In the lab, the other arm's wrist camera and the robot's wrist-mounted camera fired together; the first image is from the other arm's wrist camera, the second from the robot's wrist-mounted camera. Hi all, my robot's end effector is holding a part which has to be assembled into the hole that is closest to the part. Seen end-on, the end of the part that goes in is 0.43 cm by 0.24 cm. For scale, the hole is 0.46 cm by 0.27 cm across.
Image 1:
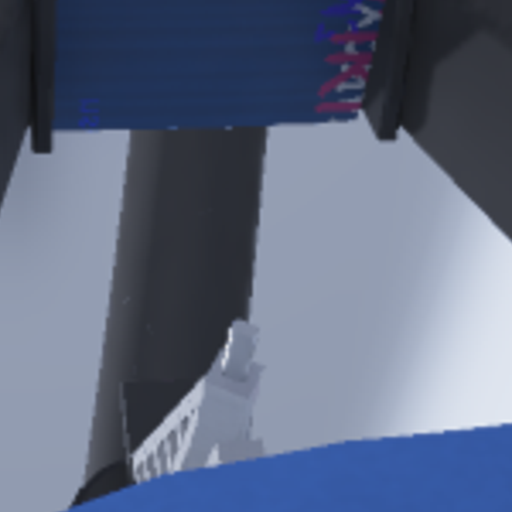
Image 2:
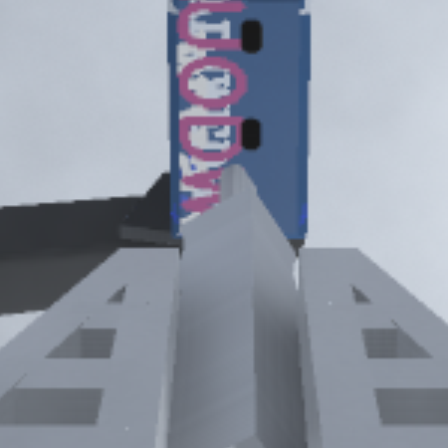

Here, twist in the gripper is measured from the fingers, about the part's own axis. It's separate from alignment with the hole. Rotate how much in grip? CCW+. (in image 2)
-31°
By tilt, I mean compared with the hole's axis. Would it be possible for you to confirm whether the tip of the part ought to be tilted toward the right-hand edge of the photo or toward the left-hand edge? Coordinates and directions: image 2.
It ought to be tilted toward the right-hand edge.
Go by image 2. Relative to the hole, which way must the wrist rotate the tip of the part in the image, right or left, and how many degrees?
Right, 2 degrees
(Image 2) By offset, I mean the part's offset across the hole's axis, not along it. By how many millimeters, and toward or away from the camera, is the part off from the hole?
2 mm toward the camera.
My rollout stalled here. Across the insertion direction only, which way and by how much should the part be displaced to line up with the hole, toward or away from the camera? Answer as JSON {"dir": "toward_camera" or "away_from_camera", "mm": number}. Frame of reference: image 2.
{"dir": "away_from_camera", "mm": 2}
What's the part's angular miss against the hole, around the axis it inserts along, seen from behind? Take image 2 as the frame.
31 degrees counterclockwise
